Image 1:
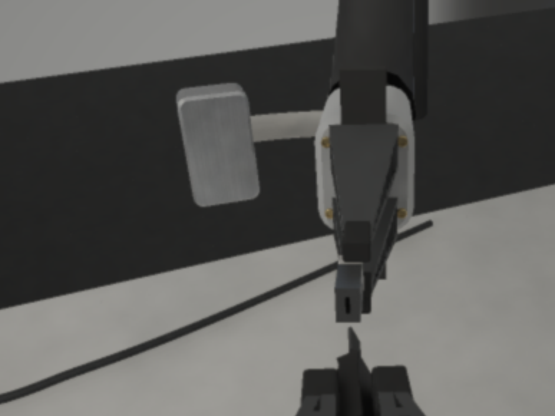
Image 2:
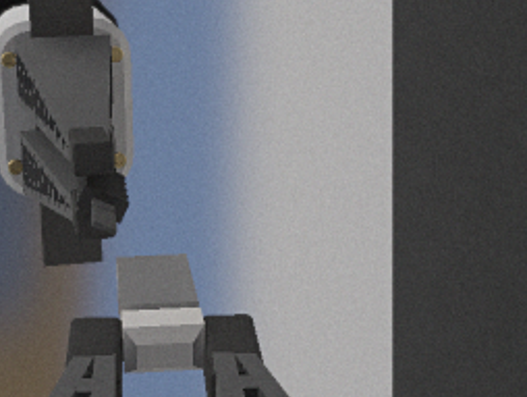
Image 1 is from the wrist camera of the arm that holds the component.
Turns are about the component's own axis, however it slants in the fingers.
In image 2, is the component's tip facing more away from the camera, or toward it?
Toward

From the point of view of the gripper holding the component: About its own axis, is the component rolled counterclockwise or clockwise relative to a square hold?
Counterclockwise

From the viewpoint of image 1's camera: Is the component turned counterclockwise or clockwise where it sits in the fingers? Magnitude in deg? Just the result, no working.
Counterclockwise, 25°
